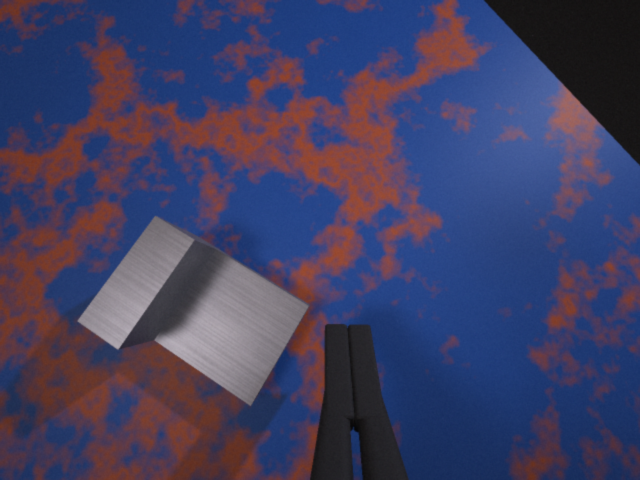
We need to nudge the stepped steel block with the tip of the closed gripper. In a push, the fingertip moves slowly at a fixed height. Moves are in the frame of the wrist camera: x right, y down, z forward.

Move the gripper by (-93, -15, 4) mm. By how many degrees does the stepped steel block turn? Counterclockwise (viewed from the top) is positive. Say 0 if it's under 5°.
0

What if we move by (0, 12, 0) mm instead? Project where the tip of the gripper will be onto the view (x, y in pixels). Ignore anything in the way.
(346, 361)

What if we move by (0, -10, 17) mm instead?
(343, 298)

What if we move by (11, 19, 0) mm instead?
(373, 377)

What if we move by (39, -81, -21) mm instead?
(468, 115)
